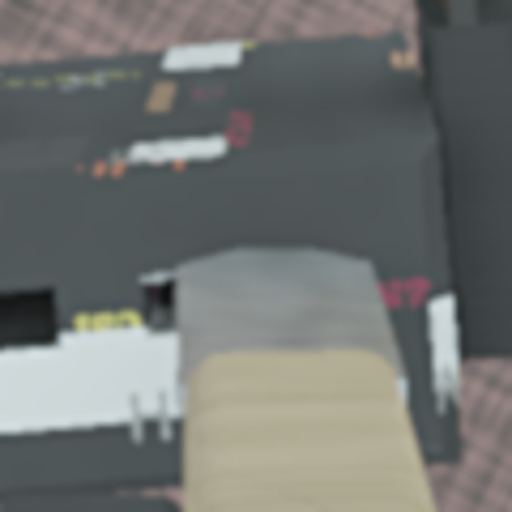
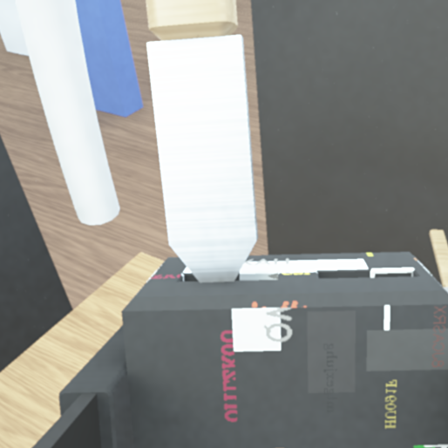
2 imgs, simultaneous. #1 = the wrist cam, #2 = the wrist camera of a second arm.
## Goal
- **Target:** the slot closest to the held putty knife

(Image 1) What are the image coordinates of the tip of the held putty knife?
[271, 256]
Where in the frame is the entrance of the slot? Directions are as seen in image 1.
[254, 299]
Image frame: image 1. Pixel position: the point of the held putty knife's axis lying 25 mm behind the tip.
[281, 327]
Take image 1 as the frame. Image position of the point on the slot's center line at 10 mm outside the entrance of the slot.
[252, 326]
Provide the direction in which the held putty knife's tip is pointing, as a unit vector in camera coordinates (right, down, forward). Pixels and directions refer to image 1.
[-0.08, -0.17, 0.98]
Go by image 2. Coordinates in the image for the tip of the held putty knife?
[217, 281]
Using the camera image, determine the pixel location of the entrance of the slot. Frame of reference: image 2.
[229, 276]
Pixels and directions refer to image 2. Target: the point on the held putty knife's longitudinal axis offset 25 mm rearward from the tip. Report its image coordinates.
[205, 152]
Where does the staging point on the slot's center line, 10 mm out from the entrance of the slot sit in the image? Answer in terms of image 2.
[227, 228]
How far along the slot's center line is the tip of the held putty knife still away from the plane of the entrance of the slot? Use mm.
0.3 mm
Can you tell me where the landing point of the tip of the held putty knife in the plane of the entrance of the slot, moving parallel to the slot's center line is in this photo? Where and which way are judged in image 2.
[217, 282]
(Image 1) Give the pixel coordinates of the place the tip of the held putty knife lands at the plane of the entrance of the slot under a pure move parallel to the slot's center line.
[271, 255]
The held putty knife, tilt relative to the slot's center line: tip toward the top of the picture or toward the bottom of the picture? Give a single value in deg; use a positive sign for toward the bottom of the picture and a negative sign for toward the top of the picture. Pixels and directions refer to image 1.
-1
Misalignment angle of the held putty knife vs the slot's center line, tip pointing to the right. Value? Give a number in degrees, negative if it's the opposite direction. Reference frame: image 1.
-2
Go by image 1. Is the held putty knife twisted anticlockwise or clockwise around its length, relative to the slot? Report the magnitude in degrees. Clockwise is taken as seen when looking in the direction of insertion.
4 degrees clockwise
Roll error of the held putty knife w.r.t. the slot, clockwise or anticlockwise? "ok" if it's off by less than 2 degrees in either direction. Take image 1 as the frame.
Clockwise
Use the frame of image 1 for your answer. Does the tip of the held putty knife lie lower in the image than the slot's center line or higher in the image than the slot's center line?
Higher
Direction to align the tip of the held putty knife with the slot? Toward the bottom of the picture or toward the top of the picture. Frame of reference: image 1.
Down
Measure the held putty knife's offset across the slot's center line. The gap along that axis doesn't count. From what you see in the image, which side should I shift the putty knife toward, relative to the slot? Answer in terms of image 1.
The left
